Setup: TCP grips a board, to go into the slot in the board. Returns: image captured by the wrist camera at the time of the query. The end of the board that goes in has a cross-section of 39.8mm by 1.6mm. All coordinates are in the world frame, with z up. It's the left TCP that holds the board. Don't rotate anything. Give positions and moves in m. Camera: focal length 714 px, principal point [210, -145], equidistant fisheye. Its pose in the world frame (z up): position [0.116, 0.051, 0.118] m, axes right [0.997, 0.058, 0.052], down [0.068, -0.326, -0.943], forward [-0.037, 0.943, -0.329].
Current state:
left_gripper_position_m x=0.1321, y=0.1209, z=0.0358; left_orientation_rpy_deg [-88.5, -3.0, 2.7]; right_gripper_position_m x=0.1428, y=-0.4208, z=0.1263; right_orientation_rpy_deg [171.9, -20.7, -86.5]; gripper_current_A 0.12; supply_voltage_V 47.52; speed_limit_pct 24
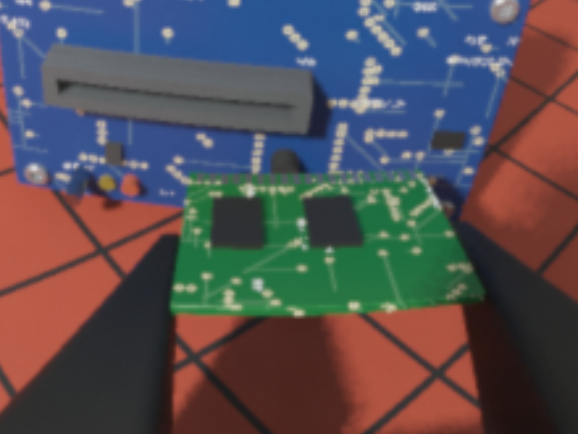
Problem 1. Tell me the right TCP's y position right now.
-0.4208 m
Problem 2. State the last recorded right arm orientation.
[171.9, -20.7, -86.5]
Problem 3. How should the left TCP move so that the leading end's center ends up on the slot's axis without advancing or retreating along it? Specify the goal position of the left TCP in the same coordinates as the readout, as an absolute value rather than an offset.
x=0.1082, y=0.1218, z=0.0438
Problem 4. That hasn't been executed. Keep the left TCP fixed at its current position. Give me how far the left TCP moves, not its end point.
x=0.0000, y=0.0000, z=0.0000
